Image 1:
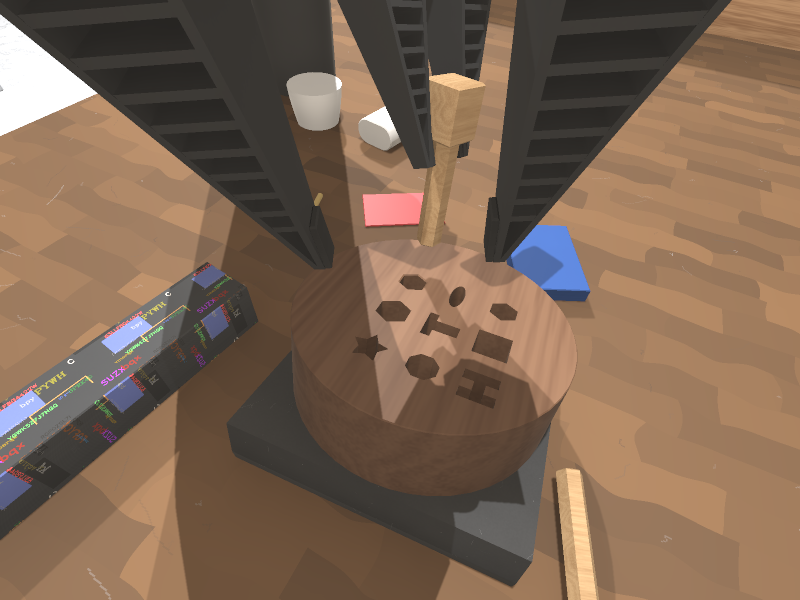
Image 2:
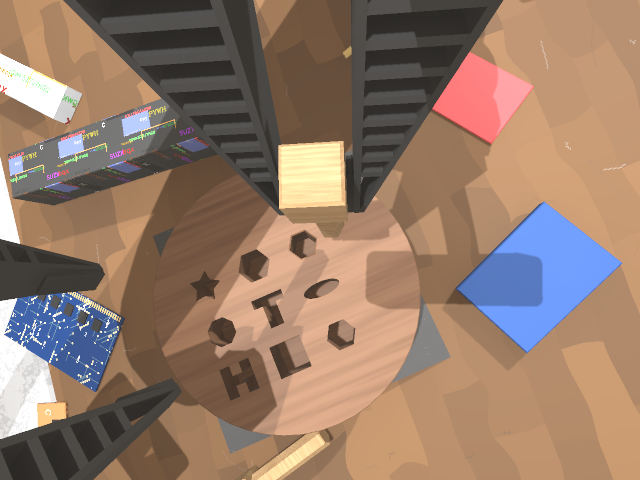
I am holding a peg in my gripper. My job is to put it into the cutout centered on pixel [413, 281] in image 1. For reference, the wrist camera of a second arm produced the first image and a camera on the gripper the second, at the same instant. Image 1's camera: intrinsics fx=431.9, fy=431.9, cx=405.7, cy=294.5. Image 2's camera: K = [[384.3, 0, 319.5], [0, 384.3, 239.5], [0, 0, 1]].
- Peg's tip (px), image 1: [428, 241]
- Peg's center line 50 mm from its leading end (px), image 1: [444, 146]
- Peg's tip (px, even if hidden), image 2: [331, 225]
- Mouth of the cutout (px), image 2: [302, 244]
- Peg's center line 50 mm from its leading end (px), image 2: [320, 199]
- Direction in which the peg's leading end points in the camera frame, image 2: [0.10, 0.14, 0.99]
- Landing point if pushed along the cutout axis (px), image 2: [332, 232]
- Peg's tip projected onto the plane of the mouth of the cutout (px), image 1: [423, 266]

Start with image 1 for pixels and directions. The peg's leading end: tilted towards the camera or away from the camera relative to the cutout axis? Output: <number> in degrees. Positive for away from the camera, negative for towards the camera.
+2.2

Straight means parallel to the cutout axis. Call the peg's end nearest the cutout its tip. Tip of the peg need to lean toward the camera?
Yes

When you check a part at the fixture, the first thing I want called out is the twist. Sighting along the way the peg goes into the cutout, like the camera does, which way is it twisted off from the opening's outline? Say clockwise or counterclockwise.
clockwise

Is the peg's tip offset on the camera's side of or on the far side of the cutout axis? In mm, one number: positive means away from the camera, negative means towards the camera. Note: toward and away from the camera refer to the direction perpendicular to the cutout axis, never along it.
+15

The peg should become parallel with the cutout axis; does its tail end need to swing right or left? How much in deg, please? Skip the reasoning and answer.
Right, 0.6°

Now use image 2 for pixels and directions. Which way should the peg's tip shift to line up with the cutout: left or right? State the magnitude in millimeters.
Left, 15 mm

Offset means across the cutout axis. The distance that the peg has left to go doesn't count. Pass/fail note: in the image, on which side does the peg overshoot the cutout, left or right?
Right
